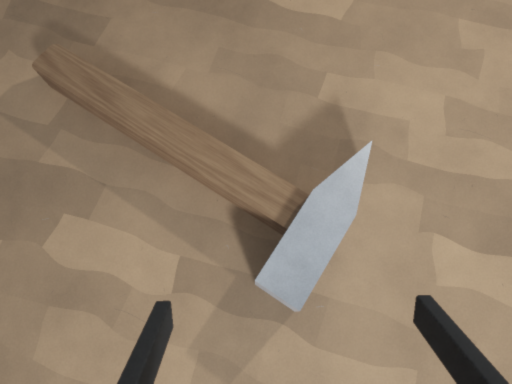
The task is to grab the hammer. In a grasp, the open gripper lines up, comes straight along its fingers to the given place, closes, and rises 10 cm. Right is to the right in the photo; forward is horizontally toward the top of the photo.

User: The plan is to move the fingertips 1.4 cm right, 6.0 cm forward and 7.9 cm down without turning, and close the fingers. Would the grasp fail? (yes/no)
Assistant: yes

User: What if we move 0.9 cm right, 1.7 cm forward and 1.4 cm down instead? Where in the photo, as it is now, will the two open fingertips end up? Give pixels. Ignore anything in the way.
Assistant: (213, 259) and (413, 254)
